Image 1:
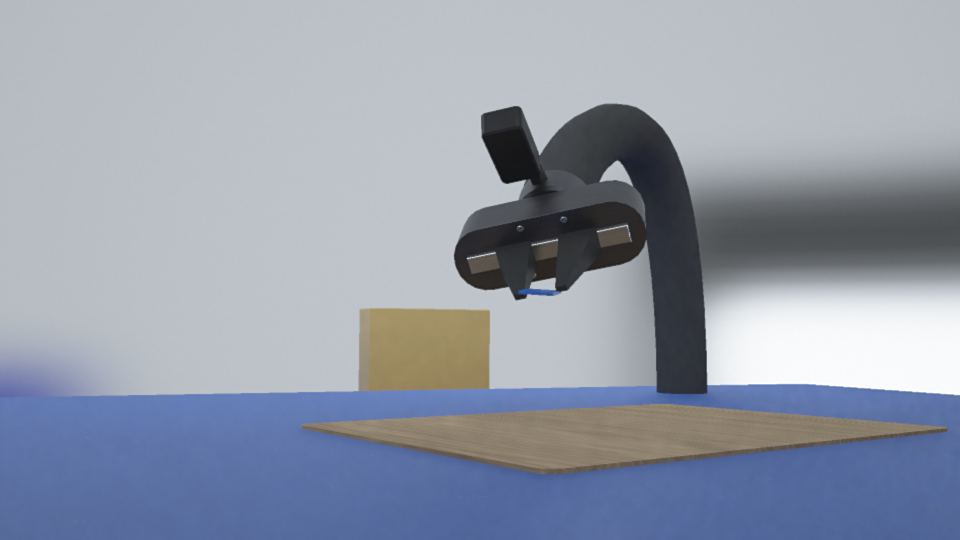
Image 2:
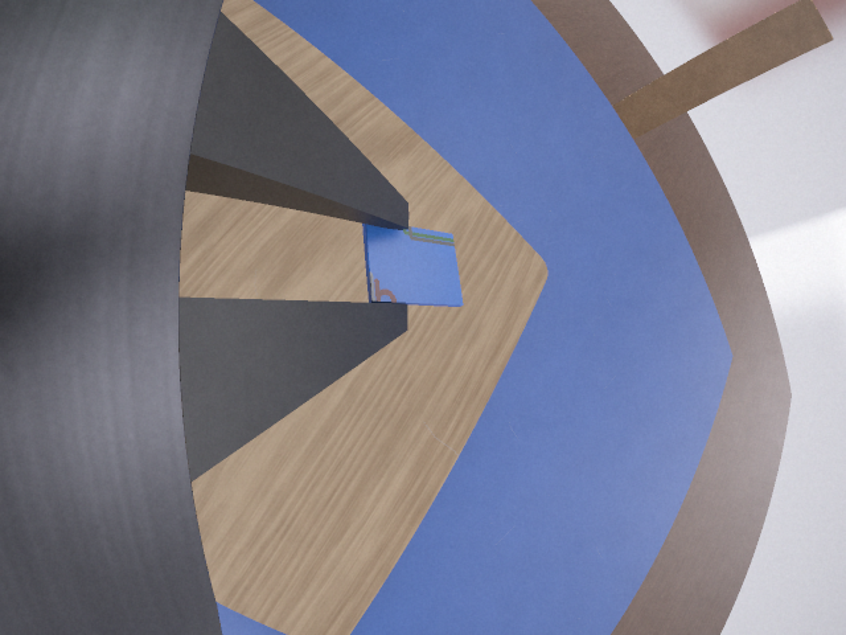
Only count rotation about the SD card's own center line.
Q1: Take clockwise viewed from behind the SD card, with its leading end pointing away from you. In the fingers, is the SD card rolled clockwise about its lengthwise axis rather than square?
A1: no
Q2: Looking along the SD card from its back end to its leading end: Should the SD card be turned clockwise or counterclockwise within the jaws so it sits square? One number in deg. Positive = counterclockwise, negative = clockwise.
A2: -14.4
